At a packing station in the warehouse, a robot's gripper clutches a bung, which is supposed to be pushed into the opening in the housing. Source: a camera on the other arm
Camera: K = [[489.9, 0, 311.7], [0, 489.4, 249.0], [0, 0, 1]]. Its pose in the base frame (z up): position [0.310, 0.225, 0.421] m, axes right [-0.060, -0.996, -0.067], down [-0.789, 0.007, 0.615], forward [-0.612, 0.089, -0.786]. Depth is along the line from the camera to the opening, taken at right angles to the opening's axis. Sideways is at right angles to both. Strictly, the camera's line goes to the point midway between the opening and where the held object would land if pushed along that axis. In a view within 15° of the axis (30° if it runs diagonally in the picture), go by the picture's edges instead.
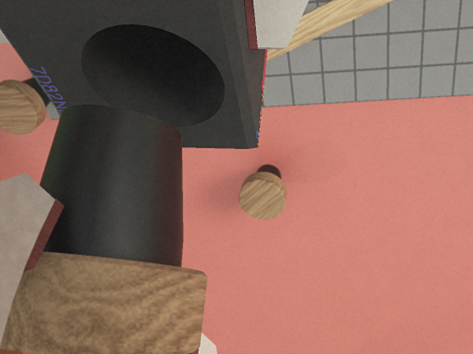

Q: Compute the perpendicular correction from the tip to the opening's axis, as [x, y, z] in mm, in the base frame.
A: [1.4, -5.7, 0.7]
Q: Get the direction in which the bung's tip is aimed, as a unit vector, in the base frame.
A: [0.71, -0.08, -0.70]
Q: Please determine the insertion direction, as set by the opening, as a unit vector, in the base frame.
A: [0.45, 0.00, -0.89]
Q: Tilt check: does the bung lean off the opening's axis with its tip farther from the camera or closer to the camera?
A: closer
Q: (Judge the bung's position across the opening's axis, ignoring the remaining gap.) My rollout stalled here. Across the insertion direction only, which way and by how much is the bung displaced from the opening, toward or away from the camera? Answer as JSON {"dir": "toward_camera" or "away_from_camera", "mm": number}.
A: {"dir": "away_from_camera", "mm": 4.2}
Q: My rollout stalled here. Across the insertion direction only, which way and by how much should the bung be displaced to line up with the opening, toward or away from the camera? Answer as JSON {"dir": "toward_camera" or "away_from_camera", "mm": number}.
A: {"dir": "toward_camera", "mm": 4.2}
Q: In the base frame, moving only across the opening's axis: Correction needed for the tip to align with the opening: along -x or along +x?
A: +x
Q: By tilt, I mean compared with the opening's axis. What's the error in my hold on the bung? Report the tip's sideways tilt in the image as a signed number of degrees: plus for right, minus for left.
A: -5°
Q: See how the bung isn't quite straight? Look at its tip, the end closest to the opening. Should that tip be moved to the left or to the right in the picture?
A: Right
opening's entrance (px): [155, 82]
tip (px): [124, 128]
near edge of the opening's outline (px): [168, 31]
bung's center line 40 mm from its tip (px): [99, 311]
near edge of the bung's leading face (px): [129, 109]
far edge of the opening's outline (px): [145, 122]
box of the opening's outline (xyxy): [81, 24, 225, 126]
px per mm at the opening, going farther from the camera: 3.0
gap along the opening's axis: 11.4 mm
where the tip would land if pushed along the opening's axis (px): [133, 88]
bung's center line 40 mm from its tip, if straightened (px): [82, 302]
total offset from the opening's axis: 5.9 mm
